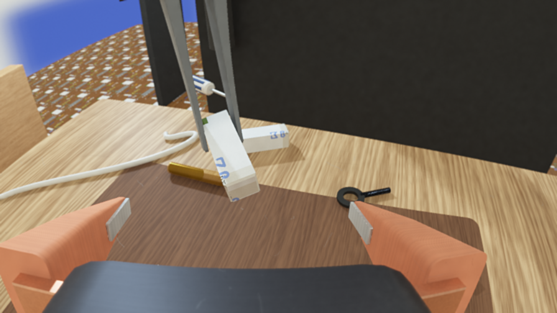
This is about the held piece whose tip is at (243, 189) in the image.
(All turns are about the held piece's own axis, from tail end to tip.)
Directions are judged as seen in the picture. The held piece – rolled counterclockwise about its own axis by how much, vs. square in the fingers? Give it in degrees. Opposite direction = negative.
10
